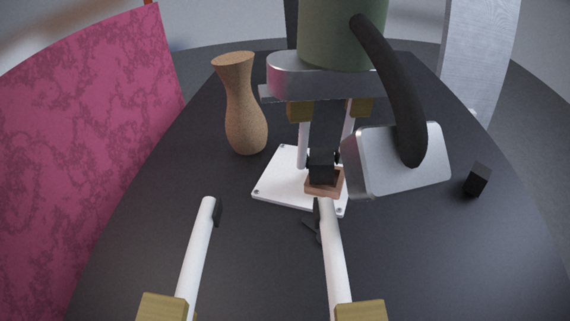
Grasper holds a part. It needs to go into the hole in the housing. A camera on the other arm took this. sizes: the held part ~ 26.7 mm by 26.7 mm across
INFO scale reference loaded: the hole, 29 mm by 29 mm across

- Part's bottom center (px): [322, 175]
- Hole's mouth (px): [325, 176]
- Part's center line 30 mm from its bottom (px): [321, 156]
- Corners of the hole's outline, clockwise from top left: [316, 165], [340, 170], [335, 187], [309, 182]
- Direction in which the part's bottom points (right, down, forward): [0.12, 0.73, 0.68]
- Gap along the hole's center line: 1.0 mm
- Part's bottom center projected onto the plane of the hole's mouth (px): [322, 176]

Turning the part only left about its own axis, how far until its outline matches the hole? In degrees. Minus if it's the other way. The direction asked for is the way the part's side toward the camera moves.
12

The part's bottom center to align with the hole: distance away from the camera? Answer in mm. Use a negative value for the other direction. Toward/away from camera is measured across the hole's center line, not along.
0.6

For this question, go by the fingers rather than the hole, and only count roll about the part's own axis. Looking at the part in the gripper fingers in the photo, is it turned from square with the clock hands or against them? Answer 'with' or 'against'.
with

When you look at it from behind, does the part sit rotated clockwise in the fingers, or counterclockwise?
clockwise
